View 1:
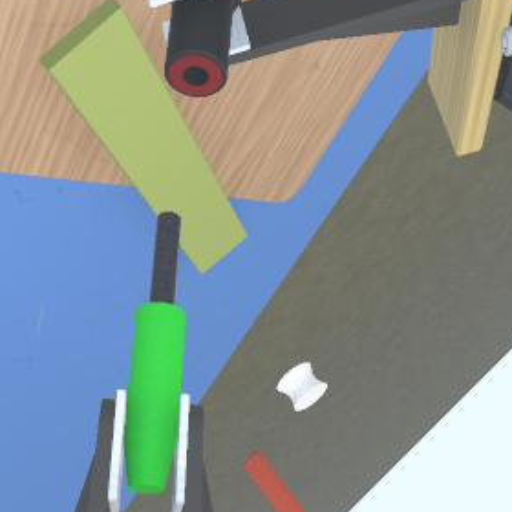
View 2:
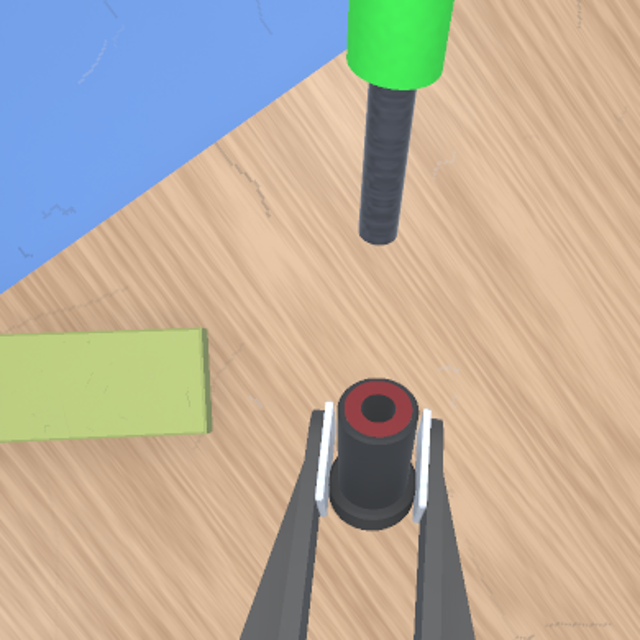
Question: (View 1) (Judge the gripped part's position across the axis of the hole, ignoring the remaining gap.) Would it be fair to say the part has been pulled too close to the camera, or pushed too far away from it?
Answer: pushed
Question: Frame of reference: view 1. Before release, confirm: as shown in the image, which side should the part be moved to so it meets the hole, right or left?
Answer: Right
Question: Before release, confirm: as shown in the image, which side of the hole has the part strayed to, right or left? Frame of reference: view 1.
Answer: Left
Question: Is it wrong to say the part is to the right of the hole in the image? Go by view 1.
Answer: Yes
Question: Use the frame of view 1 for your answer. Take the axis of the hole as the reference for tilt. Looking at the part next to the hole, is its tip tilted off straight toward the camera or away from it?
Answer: Its tip is tilted off away from the camera.
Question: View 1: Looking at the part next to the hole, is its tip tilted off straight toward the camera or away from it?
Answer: Its tip is tilted off away from the camera.
